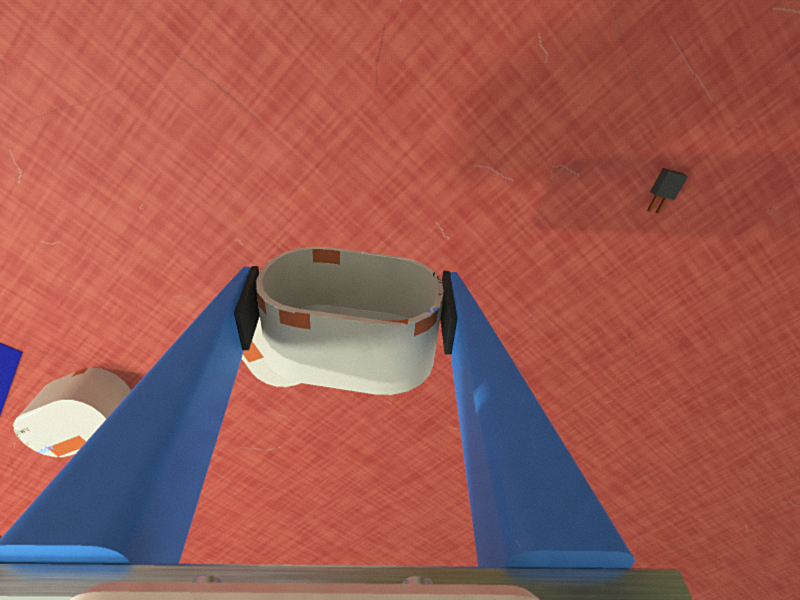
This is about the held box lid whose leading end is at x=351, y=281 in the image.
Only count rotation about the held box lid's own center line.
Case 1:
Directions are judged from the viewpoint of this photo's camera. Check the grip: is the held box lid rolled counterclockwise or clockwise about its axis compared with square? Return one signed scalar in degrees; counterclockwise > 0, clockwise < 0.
-9

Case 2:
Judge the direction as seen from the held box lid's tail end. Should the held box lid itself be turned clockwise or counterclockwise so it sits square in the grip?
clockwise
